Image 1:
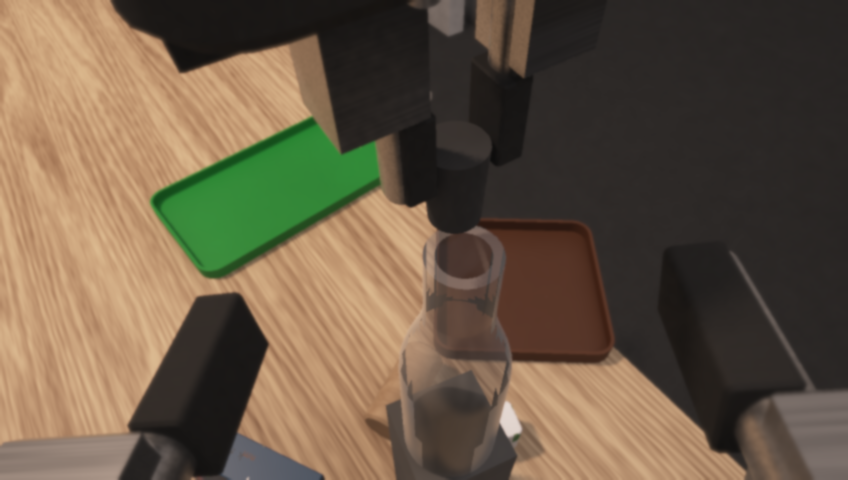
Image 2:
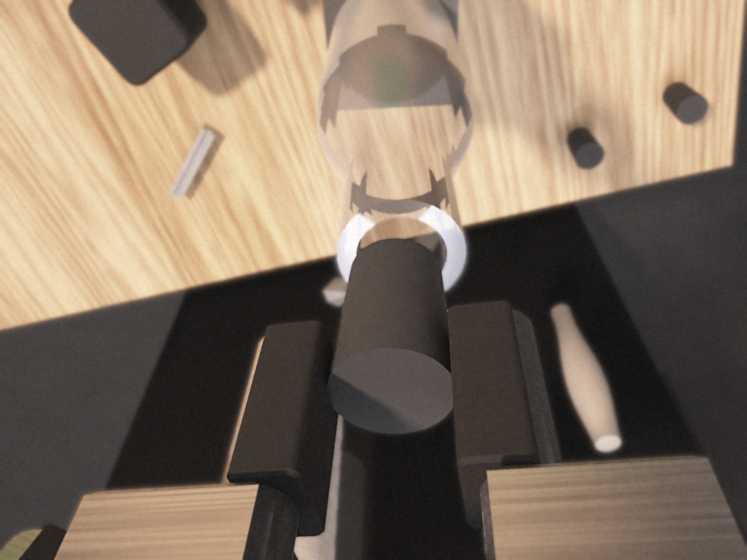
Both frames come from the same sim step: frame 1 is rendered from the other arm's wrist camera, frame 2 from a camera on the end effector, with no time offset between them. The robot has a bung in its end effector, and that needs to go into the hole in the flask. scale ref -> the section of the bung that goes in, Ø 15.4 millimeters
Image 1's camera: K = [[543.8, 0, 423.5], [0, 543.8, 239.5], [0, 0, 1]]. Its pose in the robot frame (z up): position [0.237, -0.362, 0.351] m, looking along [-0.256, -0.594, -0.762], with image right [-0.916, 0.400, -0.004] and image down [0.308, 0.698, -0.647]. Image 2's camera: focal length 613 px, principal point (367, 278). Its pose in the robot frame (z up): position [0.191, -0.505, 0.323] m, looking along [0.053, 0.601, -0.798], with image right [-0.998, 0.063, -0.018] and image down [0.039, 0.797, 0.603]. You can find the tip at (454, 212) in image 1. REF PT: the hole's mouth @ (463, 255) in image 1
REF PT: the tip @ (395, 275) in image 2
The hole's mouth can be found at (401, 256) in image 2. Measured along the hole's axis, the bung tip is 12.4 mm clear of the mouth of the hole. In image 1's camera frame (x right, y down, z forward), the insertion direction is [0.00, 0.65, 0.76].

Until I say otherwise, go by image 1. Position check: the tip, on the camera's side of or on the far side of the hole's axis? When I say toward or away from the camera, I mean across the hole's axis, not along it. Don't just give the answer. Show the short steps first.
Image 1: tip at (454, 212), hole at (463, 255)
Image 2: tip at (395, 275), hole at (401, 256)
Let g be the gap along the axis, d the offset away from image 1's camera, and s the offset to the right in image 1
s ≈ -3.4 mm
In image 1 it looks 10.9 mm out along the axis: 0.63 g + 0.78 d + 0.01 s = 10.9
In image 2 it looks 2.9 mm out along the axis: 0.57 g - 0.71 d + 0.4 s = 2.9
Solving: g = 12.4 mm, d = 4.0 mm
Final answer: Far side
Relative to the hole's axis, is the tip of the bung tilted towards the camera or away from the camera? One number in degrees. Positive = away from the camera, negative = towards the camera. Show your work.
Tip at (454, 212)
20 mm back along its center line: (455, 156)
If it were straight, that would be at (457, 153)
The difference has a component of 2.8 px towards the camera
At about 2.84 px/mm, that's 2.8 / 2.84 = 1.0 mm
Its rear end leans asin(1.0 / 20) = 3° that way, so its tip points away from the camera
Final answer: 3
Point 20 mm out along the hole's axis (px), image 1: (468, 204)
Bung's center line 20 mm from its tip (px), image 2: (392, 371)
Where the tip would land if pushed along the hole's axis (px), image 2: (394, 232)
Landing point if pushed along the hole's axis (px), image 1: (452, 243)
